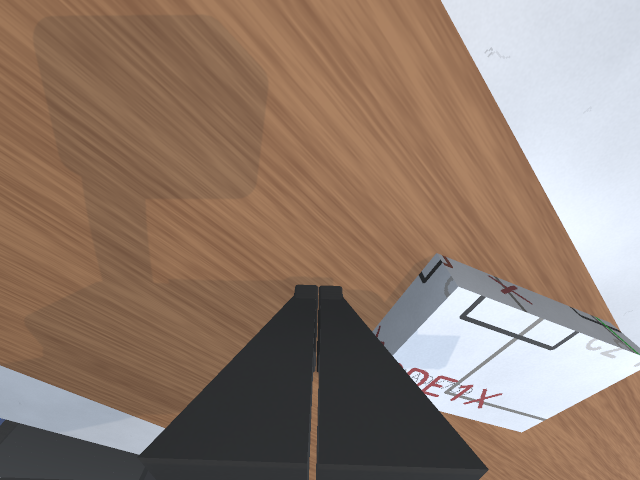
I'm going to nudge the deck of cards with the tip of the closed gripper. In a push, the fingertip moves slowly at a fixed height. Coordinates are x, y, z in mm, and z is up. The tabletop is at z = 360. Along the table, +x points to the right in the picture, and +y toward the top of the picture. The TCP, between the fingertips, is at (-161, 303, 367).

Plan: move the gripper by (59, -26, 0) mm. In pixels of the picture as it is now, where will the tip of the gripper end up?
(457, 342)

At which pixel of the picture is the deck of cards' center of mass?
(485, 356)

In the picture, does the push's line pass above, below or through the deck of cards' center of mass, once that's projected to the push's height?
Through it

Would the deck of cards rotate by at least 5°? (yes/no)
no

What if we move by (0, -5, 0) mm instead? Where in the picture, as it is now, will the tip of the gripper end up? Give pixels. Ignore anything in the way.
(318, 304)
